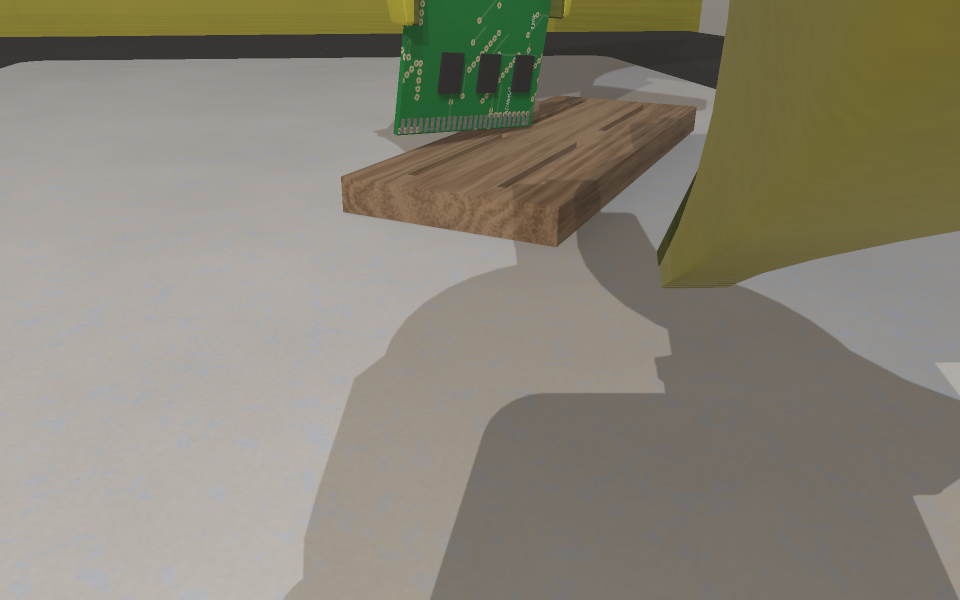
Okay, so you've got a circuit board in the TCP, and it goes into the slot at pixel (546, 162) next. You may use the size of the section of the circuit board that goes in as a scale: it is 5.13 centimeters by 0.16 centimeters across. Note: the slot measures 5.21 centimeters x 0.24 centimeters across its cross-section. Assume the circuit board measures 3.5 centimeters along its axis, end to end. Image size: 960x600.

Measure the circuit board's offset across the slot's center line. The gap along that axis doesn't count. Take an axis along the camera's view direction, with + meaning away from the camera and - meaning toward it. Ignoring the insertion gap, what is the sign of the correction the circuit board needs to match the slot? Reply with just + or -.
-
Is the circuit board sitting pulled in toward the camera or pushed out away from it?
Pushed out away from the camera, 22.4 mm.
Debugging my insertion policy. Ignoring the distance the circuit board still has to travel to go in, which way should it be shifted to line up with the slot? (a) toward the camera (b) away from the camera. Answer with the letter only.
a
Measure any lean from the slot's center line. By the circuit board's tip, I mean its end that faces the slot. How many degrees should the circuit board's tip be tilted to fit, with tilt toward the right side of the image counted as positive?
8°
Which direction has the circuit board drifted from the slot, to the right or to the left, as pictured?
It has drifted to the left.
